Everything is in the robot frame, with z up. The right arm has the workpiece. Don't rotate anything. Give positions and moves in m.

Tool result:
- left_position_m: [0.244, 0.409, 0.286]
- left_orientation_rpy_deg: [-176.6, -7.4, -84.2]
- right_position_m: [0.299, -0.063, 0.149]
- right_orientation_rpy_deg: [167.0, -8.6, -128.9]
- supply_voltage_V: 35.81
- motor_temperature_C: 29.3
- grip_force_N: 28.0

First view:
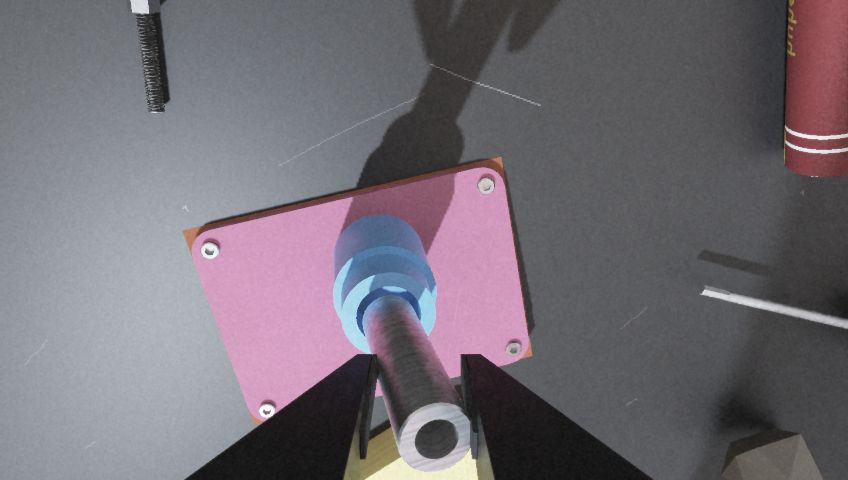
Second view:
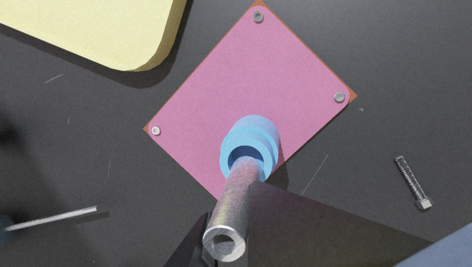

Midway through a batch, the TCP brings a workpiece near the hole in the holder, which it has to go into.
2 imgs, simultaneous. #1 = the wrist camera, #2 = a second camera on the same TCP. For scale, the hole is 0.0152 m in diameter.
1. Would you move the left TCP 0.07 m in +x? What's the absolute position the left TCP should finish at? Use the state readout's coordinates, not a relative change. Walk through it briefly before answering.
Now at [0.244, 0.409, 0.286]
Move by [0.070, 0.000, 0.000]
x: 0.244 + 0.070 = 0.314
y: 0.409 + 0.000 = 0.409
z: 0.286 + 0.000 = 0.286
So: [0.314, 0.409, 0.286]
